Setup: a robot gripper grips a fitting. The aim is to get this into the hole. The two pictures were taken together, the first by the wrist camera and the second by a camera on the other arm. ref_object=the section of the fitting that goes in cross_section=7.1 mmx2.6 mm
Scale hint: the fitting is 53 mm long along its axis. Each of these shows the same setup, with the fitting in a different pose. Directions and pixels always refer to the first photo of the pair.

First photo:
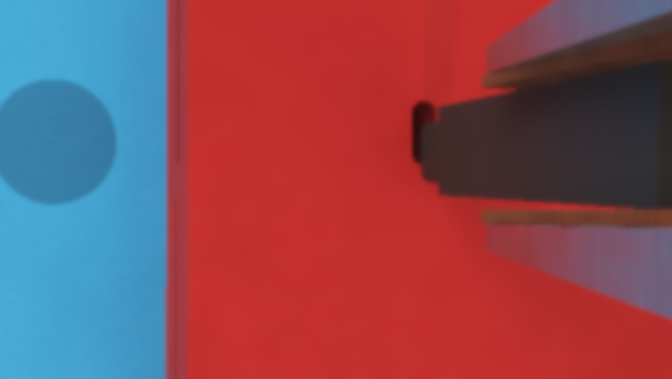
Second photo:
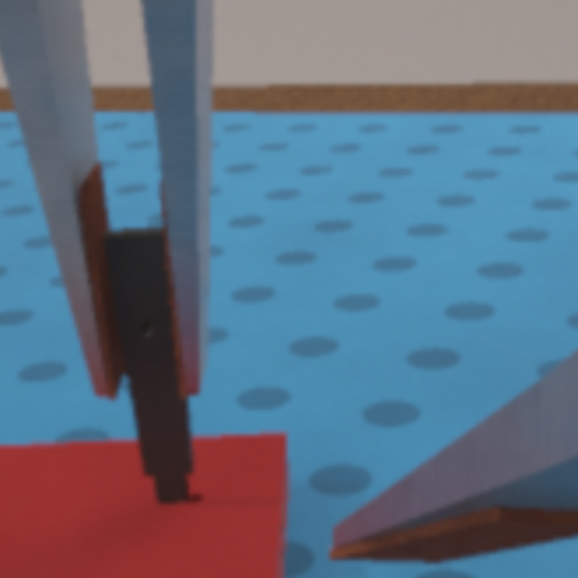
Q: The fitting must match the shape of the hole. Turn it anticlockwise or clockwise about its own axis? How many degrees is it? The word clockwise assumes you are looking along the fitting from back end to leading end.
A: 0.0°
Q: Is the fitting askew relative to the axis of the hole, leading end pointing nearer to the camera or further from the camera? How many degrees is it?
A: 0.0°
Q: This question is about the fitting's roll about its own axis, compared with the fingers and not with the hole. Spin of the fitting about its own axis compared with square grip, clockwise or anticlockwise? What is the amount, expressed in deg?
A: 0.0°
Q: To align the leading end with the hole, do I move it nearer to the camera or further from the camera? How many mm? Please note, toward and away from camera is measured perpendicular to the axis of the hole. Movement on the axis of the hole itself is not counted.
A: nearer, 1 mm
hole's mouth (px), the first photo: [423, 132]
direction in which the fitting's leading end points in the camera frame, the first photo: [-0.30, -0.02, 0.95]
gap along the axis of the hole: 0 mm

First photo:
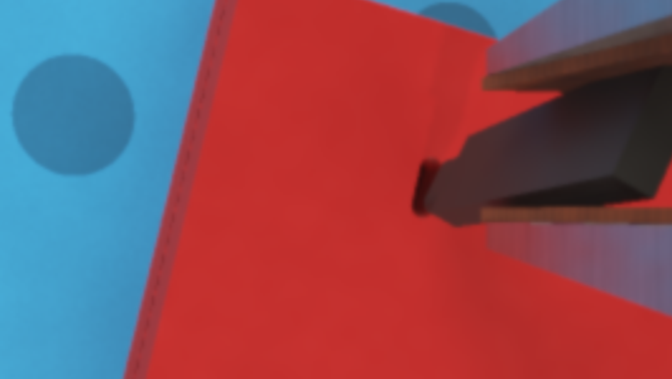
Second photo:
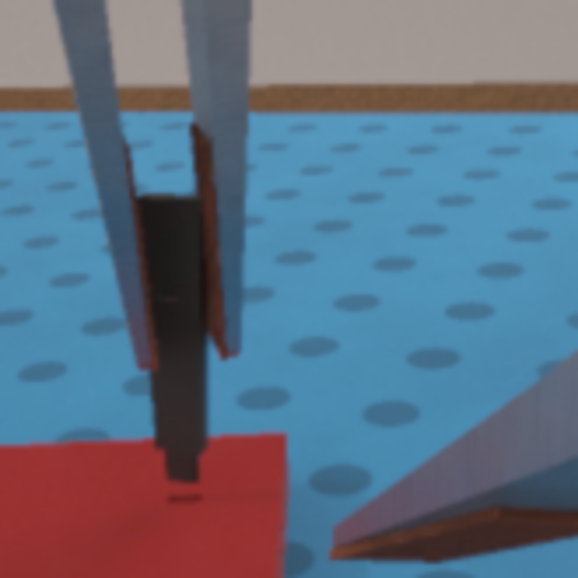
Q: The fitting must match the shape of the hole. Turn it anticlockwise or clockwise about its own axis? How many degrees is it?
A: anticlockwise, 15.0°
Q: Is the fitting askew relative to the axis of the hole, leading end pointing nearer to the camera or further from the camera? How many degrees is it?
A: further, 4.0°
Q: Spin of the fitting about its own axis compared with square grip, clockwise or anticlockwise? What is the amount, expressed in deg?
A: clockwise, 28.6°
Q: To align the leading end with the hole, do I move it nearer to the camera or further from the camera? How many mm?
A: 0 mm
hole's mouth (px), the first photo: [427, 187]
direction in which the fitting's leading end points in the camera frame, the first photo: [-0.25, 0.08, 0.97]
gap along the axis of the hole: 4 mm

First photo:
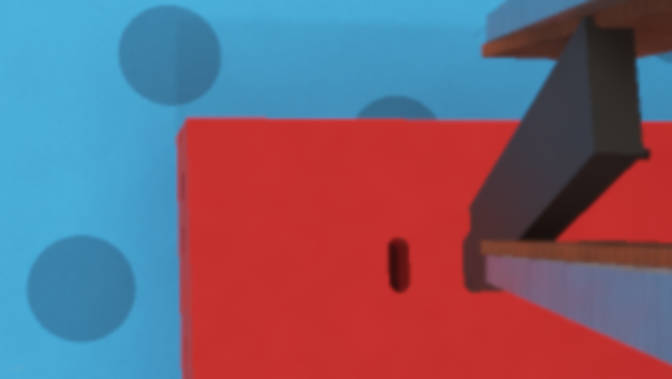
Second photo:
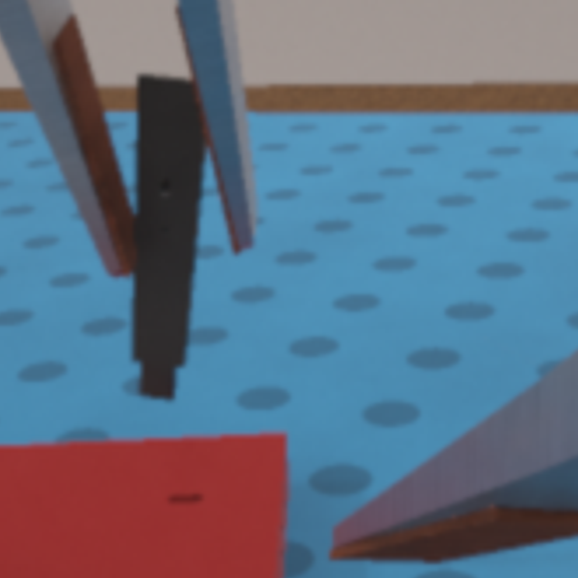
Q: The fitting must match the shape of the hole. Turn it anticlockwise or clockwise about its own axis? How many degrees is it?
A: anticlockwise, 3.4°
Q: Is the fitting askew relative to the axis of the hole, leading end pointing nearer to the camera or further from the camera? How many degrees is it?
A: further, 2.4°
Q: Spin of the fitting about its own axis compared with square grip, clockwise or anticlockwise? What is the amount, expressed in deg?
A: clockwise, 1.7°
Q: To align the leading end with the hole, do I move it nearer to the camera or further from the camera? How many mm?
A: nearer, 1 mm
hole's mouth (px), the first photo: [399, 264]
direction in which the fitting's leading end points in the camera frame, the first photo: [-0.11, 0.31, 0.95]
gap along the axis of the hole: 23 mm

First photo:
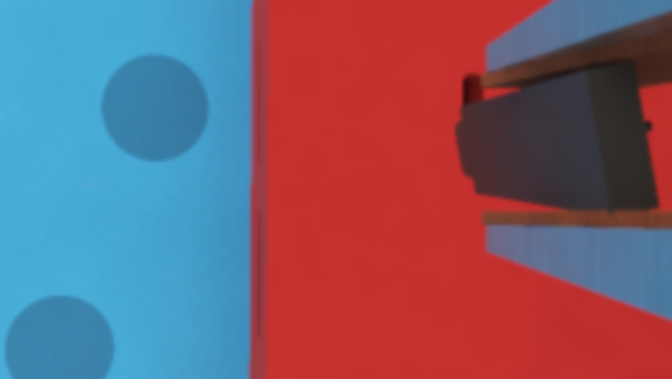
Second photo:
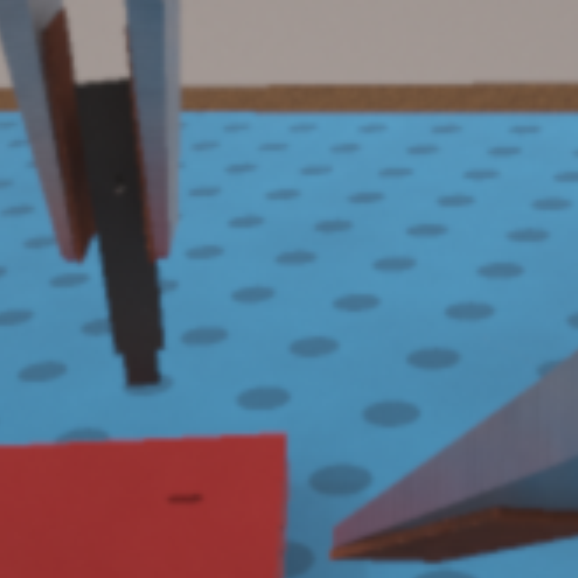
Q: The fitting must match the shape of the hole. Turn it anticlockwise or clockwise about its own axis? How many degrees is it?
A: clockwise, 11.5°
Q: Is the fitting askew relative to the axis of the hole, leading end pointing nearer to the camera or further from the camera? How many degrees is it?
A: further, 5.9°
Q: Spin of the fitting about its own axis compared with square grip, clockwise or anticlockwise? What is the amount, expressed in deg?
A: anticlockwise, 11.2°
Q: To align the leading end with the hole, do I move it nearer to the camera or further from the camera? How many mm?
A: further, 9 mm
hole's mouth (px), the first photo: [472, 100]
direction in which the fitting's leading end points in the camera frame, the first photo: [-0.13, -0.03, 0.99]
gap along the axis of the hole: 22 mm

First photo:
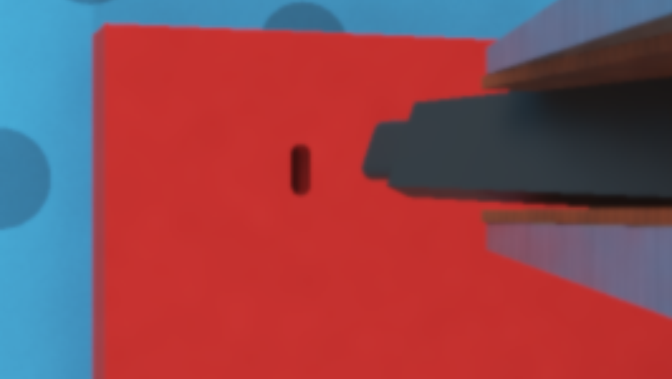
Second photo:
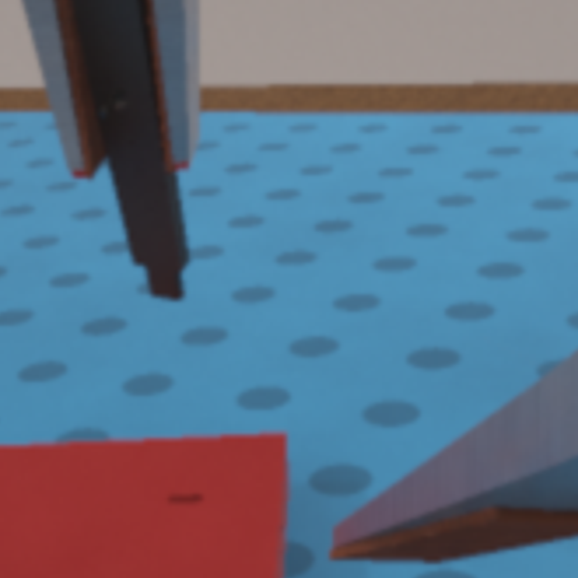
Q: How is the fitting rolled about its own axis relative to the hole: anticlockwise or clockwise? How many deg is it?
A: clockwise, 21.4°
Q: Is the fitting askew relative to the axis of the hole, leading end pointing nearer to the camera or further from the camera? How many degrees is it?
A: nearer, 16.0°
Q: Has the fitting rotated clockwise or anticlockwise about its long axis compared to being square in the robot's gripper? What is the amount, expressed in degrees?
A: clockwise, 21.2°
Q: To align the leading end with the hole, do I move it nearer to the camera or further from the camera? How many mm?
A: further, 3 mm
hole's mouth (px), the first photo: [300, 169]
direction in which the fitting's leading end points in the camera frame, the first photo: [-0.56, -0.02, 0.83]
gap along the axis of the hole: 41 mm

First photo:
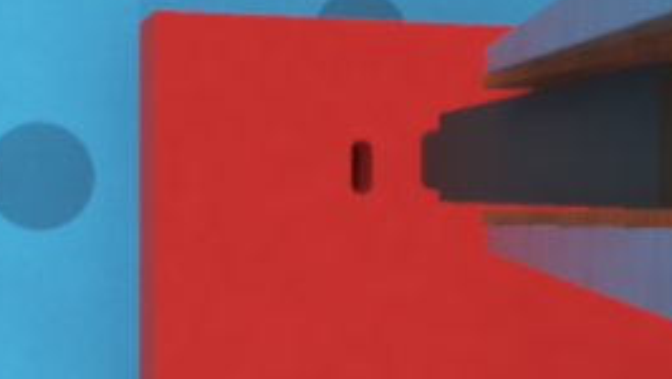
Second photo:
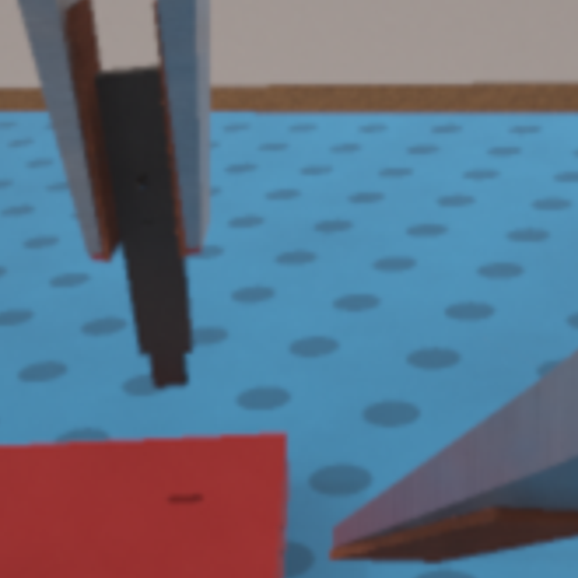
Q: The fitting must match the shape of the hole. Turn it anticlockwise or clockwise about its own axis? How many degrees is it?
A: 0.0°
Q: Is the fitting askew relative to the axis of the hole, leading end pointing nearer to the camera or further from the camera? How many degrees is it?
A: 0.0°
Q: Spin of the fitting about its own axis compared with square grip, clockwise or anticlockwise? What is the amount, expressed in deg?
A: 0.0°
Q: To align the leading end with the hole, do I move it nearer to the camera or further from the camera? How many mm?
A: 0 mm
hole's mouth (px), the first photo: [361, 166]
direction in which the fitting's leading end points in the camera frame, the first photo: [-0.30, 0.00, 0.95]
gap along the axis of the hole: 25 mm
